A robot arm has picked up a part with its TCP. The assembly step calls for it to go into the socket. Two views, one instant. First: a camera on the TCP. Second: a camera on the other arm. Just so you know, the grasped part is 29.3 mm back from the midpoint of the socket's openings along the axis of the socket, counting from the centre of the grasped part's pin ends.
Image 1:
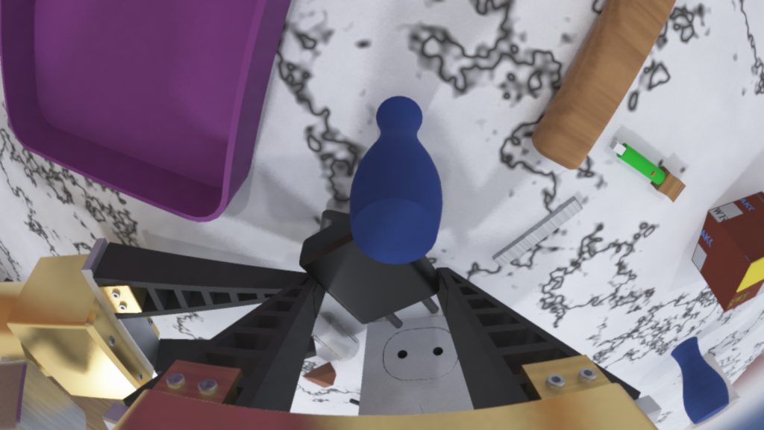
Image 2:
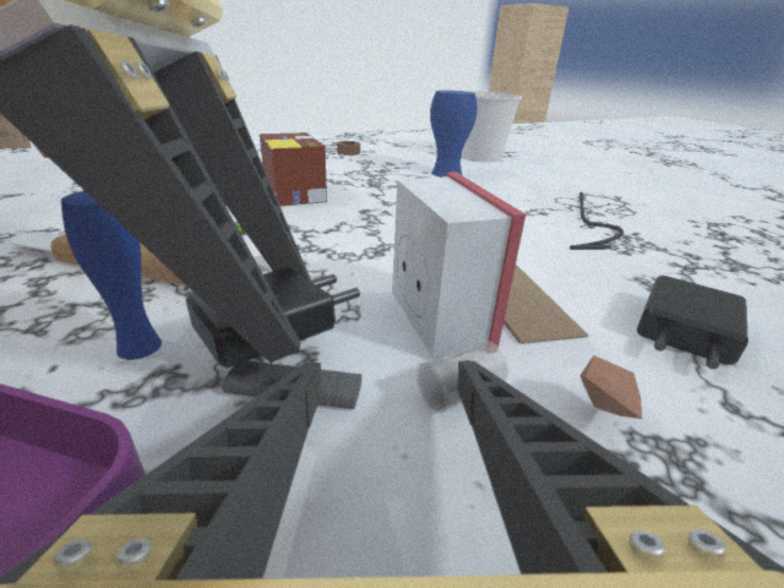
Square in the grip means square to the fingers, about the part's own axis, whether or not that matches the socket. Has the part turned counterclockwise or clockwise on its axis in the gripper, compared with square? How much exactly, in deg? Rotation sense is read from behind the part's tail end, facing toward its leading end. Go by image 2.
Counterclockwise, 1°
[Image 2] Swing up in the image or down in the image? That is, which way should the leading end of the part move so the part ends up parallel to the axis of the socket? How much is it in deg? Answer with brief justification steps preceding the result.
Leading end at (346,284)
50 mm back along its center line: (232,320)
If it were straight, that would be at (225,299)
The difference has a component of 21.3 px down in the image
At about 2.56 px/mm, that's 21.3 / 2.56 = 8.3 mm
Its tail end leans asin(8.3 / 50) = 10° that way, so its leading end points up in the image
Final answer: Down, 10°
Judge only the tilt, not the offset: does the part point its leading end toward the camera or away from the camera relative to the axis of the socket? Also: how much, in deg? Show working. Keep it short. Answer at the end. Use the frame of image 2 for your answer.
If it were straight, the part would be seen about 79° from end-on
It's seen about 63° from end-on
Its tail end leans 79 - 63 = 16° toward the camera, so its leading end points away from the camera
Final answer: Away, 16°
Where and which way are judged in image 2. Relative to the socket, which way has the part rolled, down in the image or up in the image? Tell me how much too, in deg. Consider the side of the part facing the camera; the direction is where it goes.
Up, 6°
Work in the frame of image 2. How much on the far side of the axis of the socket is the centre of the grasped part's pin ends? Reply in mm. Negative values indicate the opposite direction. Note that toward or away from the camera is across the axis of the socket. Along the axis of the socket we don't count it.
3.2
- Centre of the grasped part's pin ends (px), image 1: (417,318)
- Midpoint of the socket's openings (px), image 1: (420,352)
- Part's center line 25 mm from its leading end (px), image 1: (389,287)
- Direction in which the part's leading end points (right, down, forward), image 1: [0.53, 0.70, 0.49]
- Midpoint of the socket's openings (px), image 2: (411,275)
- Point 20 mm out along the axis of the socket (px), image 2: (368,280)
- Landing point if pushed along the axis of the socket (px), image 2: (409,277)
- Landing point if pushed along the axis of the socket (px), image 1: (424,349)
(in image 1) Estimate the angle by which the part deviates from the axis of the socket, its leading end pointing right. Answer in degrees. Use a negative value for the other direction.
19
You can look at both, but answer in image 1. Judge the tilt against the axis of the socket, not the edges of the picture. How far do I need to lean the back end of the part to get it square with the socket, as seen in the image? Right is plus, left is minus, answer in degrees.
19°
